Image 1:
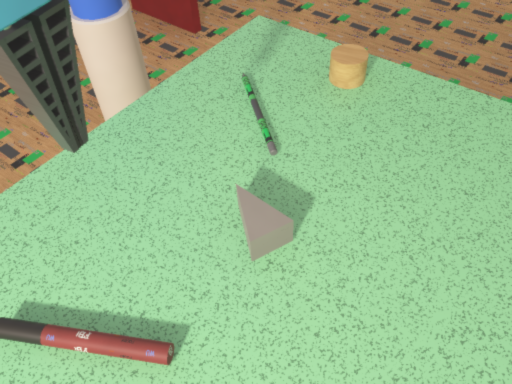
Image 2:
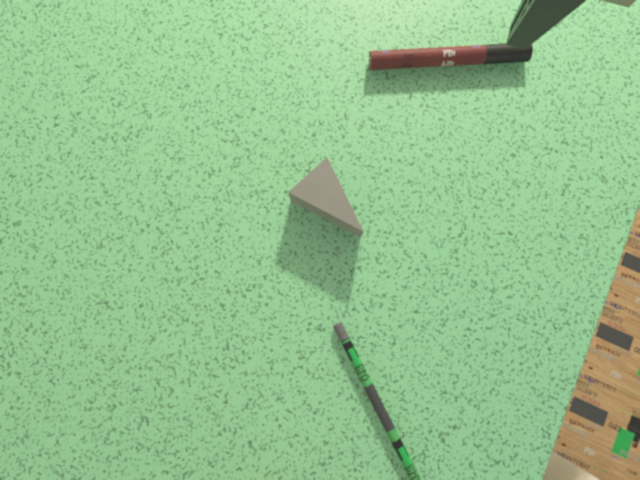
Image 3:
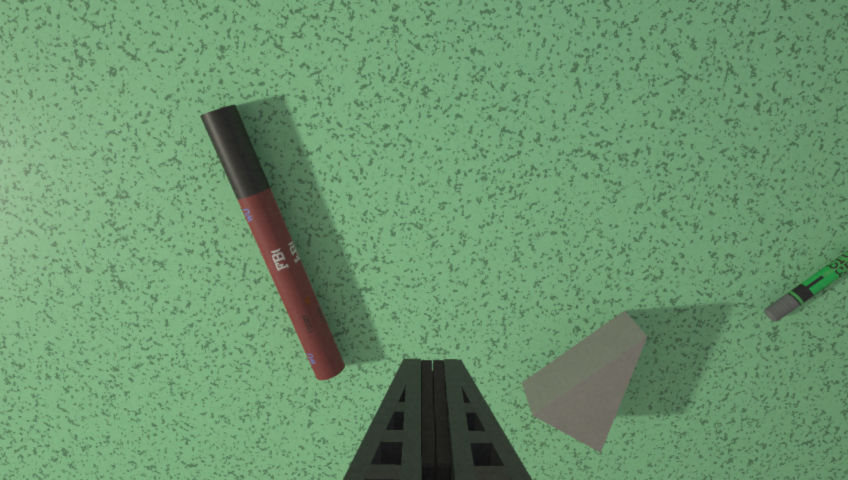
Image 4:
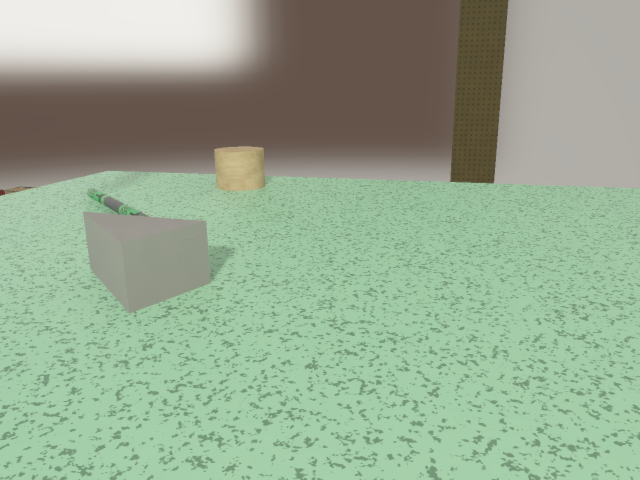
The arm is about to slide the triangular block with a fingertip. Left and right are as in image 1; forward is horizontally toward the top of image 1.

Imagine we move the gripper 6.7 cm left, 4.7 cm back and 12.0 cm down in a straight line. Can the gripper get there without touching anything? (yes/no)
yes
